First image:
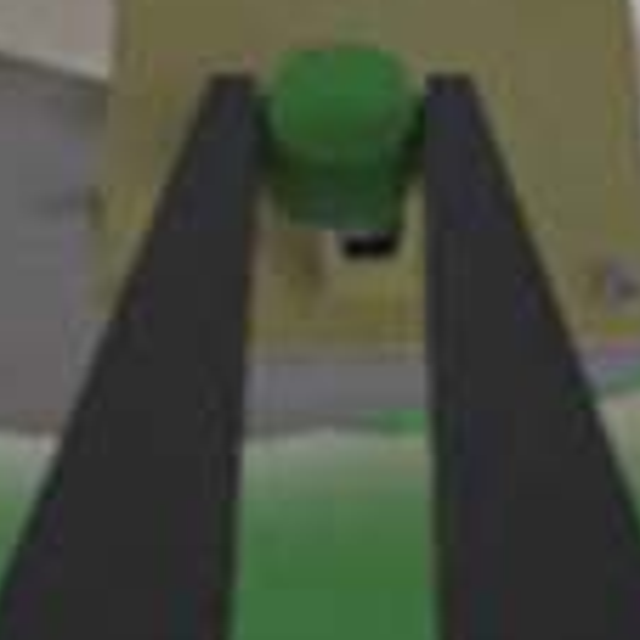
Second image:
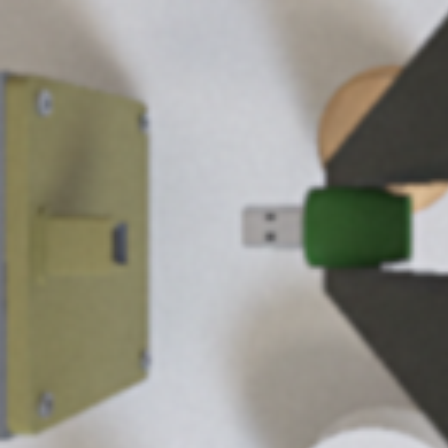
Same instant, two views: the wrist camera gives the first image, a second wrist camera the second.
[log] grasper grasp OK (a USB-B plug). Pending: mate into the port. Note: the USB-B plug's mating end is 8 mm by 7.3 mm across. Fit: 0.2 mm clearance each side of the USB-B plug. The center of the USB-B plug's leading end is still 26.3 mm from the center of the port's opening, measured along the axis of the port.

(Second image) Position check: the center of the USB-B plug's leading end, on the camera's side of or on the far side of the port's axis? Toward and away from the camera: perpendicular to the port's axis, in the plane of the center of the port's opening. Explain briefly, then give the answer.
The second image: tip at (245, 226), port at (119, 244)
The first image: tip at (339, 197), port at (369, 226)
Let g be the gap along the axis, d the offset away from the second image's camera, and s the offset downward in the second image
s ≈ -3.5 mm
In the second image it looks 23.0 mm out along the axis: 0.93 g + 0.38 d = 23.0
In the first image it looks 2.6 mm out along the axis: 0.24 g + 0.97 d + 0.06 s = 2.6
Solving: g = 26.2 mm, d = -3.6 mm
=> camera's side
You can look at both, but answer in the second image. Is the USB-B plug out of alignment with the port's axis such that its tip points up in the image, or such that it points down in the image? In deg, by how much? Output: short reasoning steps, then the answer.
Tip at (245, 226)
30 mm back along its center line: (407, 228)
If it were straight, that would be at (408, 227)
The difference has a component of 0.6 px down in the image
At about 5.61 px/mm, that's 0.6 / 5.61 = 0.1 mm
Its rear end leans asin(0.1 / 30) = 0° that way
=> 0°
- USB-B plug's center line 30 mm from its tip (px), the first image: (341, 103)
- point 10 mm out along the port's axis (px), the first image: (371, 203)
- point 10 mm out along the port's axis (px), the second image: (168, 244)
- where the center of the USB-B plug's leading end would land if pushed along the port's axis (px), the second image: (112, 226)
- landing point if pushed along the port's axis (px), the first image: (338, 259)
